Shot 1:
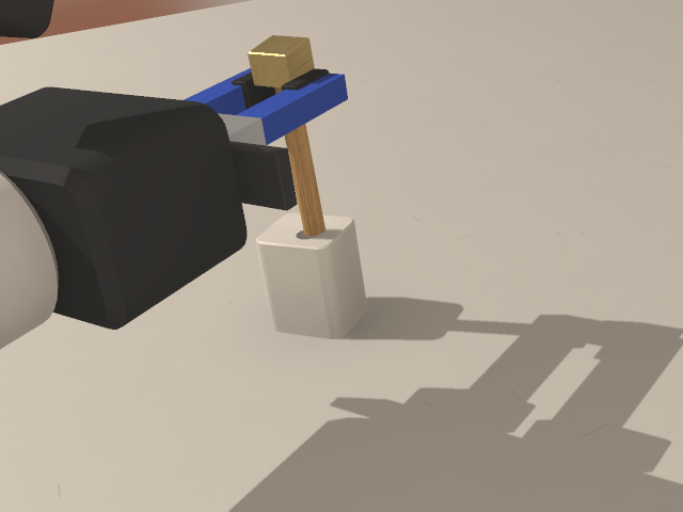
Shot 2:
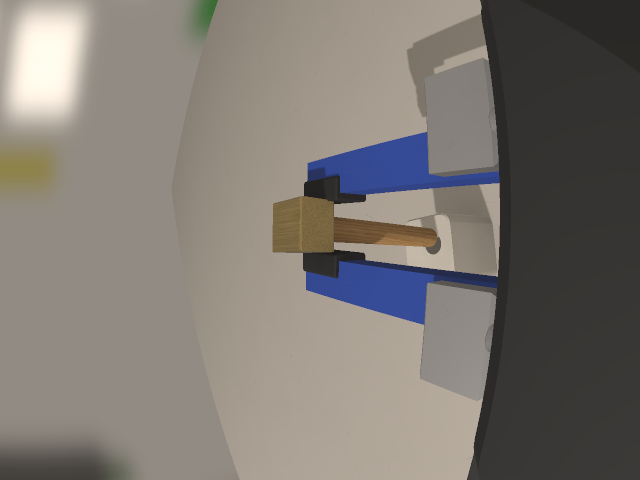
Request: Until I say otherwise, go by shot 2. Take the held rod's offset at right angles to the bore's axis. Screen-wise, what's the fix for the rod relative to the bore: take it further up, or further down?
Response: Take it further down on the screen.
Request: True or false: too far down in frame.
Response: False
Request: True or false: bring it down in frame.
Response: True
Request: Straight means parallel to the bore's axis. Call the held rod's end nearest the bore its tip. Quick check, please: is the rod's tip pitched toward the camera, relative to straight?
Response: No
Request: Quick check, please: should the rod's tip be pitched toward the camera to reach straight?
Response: Yes
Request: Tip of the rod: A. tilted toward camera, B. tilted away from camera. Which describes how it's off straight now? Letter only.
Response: B
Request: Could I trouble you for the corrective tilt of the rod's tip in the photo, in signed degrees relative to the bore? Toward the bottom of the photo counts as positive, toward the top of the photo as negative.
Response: -3°
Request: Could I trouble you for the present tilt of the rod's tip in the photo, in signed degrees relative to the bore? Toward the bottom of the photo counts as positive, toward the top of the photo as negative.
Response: +3°
